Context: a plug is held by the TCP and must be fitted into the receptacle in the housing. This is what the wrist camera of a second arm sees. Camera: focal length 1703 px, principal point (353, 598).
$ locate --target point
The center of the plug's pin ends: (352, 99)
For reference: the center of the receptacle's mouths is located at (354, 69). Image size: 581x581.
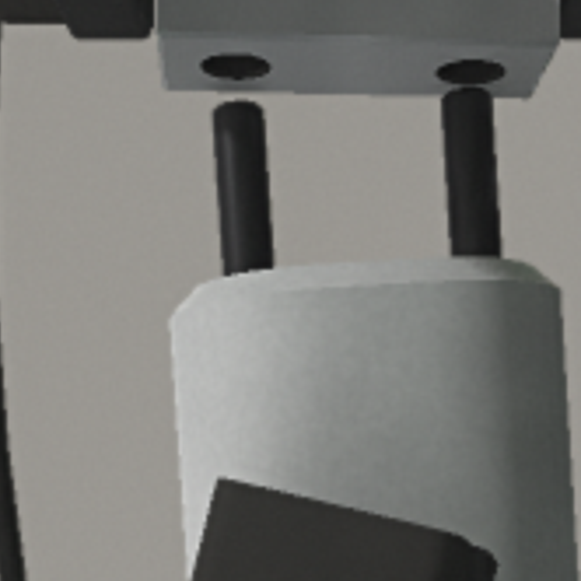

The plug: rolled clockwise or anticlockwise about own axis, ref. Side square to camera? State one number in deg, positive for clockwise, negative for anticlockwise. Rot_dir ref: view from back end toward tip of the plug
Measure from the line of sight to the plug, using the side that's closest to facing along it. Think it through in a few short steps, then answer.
Across its tip, its midline runs from (212, 106) to (490, 91)
Square to the camera, that would run from (212, 109) to (491, 89)
So it's rolled about 3° clockwise
Final answer: 3
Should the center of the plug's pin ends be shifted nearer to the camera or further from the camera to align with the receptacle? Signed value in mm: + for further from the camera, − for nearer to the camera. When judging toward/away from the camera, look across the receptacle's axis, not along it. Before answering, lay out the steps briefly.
Tip at (352, 99), receptacle at (354, 69)
Gap along the axis ≈ 1.0 mm
Pushed straight in, it lands at (351, 87)
Its miss has a component of 17.9 px further from the camera
Scale that way ≈ 4.43 px/mm
Offset = 17.9 / 4.43 = 4.0 mm
Final answer: -4.0
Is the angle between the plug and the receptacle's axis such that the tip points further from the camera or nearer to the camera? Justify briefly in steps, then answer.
If it were straight, the plug would be seen about 70° from end-on
It's seen about 76° from end-on
Its back end leans 76 - 70 = 6° further from the camera, so its tip points nearer to the camera
Final answer: nearer
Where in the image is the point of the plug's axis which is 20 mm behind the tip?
(367, 340)
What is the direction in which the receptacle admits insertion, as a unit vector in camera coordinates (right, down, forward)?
[0.00, -1.00, 0.06]
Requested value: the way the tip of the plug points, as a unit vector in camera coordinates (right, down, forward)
[-0.07, -1.00, -0.04]
